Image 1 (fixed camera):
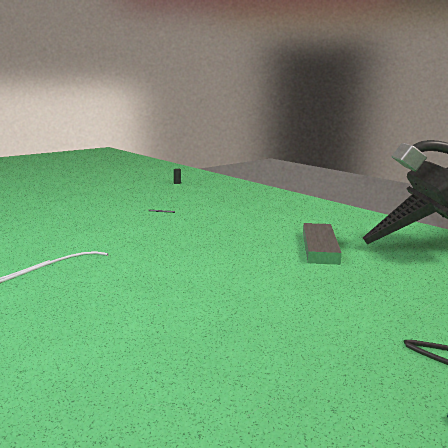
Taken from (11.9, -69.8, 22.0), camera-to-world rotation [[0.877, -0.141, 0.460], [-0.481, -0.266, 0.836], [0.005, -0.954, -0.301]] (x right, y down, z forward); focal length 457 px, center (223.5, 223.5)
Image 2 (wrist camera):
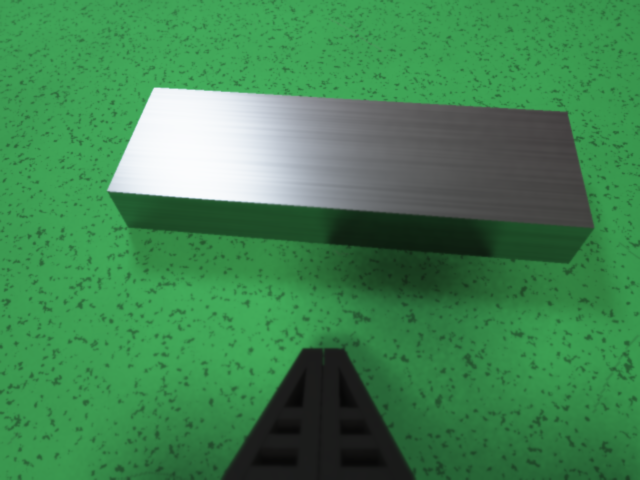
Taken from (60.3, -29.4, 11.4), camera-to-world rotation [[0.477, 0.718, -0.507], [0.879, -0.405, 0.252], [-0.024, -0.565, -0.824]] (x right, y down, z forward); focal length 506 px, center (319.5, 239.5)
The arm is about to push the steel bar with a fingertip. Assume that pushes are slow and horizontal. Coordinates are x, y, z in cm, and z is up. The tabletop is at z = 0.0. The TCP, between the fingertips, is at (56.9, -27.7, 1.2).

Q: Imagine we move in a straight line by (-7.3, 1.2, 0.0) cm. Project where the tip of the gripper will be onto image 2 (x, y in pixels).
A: (238, 134)

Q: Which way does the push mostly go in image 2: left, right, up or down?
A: up

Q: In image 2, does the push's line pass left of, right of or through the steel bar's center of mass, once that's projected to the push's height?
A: Left of it

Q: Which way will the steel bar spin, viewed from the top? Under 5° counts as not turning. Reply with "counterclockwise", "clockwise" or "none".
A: clockwise
